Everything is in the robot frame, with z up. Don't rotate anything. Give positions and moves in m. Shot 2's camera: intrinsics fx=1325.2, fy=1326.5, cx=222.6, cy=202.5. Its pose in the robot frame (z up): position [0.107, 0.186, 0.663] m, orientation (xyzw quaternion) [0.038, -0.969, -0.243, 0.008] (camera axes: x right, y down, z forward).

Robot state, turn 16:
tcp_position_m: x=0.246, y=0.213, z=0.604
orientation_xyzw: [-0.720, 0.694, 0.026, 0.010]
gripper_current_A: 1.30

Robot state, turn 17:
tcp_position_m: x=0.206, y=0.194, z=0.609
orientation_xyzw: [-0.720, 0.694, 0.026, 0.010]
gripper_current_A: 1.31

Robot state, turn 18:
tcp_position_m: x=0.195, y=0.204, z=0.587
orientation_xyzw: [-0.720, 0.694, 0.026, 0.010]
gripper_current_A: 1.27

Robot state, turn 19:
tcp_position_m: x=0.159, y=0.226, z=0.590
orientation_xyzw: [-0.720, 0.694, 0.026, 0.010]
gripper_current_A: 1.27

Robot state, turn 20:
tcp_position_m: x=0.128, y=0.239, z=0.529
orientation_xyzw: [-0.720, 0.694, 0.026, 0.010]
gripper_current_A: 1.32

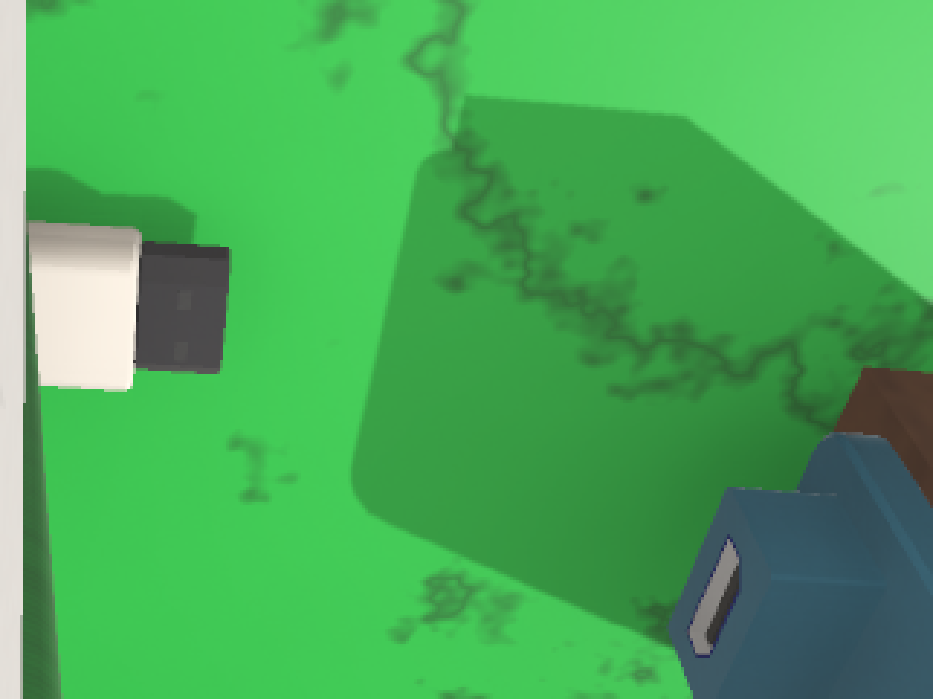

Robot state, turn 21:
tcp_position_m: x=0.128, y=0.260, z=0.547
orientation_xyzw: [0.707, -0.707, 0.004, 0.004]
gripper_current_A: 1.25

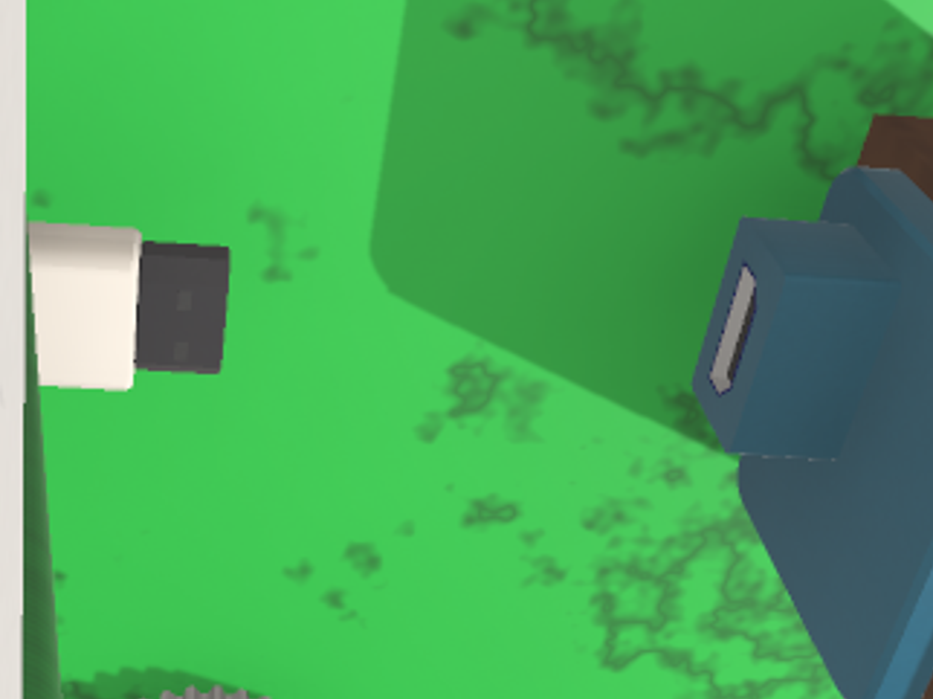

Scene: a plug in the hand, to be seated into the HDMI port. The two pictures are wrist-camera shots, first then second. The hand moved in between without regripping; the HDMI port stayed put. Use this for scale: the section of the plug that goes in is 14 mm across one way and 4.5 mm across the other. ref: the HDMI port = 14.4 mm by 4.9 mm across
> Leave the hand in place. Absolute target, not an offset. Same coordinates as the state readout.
x=0.128, y=0.260, z=0.547
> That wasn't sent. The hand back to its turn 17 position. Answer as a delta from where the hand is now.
x=0.078, y=-0.066, z=0.062
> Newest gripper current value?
1.25 A
